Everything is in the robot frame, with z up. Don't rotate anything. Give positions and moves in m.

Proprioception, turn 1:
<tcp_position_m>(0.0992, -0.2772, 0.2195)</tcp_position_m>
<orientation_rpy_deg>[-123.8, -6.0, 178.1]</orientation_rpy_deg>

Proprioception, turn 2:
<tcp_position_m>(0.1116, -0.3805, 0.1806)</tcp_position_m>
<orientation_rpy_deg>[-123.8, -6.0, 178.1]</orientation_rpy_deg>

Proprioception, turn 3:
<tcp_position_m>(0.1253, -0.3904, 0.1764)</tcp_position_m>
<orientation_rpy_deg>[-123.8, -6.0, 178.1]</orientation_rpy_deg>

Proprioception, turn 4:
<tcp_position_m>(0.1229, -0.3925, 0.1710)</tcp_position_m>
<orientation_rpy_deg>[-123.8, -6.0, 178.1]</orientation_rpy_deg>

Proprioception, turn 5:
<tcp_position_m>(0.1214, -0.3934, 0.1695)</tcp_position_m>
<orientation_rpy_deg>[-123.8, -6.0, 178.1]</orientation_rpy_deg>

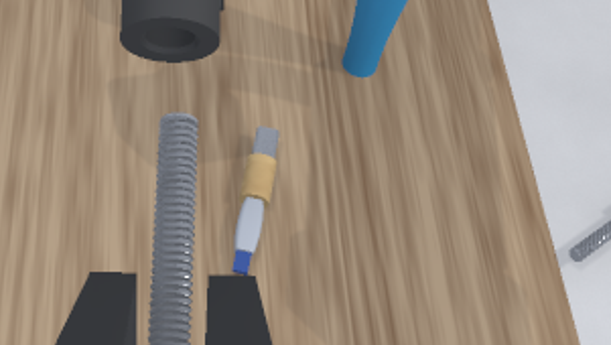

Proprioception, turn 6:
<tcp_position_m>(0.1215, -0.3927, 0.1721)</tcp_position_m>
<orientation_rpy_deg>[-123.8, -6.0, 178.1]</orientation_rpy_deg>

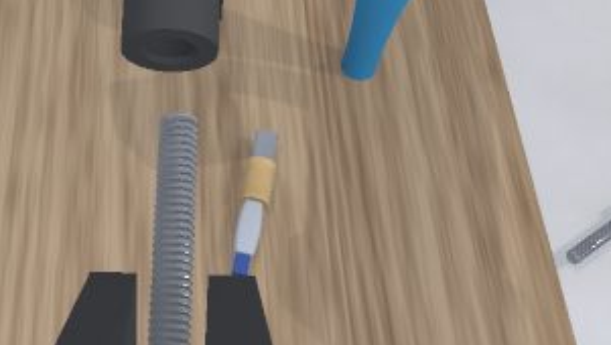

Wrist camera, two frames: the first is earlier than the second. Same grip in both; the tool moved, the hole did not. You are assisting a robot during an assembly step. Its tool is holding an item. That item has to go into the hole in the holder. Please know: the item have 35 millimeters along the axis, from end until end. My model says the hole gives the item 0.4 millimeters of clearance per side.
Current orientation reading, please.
[-123.8, -6.0, 178.1]
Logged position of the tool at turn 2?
(0.1116, -0.3805, 0.1806)
